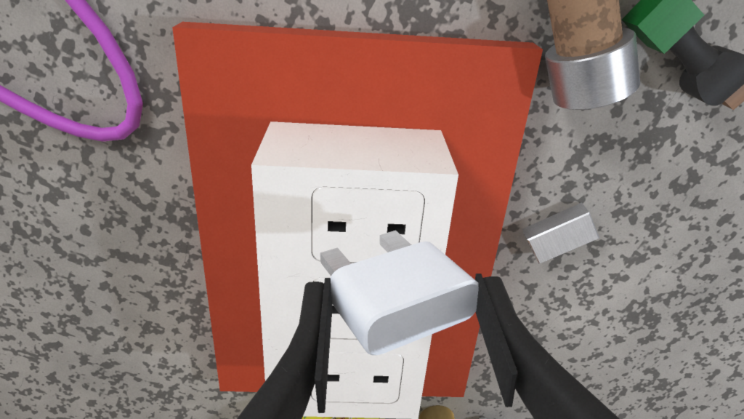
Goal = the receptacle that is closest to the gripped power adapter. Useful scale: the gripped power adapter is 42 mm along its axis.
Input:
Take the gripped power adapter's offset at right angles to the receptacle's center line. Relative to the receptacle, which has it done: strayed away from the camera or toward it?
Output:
toward
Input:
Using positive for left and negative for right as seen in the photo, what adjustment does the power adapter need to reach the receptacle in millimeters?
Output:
-2.9 mm
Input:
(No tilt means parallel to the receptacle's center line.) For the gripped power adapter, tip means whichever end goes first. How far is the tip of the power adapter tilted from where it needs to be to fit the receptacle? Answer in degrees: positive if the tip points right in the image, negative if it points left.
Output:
-26°
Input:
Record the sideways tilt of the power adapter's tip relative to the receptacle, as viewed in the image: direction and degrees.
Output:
Left, 26°
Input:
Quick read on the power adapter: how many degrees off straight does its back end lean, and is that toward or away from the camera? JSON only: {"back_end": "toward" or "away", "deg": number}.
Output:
{"back_end": "toward", "deg": 2}
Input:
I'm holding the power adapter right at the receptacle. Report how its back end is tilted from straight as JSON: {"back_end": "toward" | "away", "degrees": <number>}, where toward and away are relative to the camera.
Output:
{"back_end": "toward", "degrees": 2}
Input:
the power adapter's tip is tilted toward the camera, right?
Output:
no
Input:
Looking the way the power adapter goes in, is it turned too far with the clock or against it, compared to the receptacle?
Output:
Against it
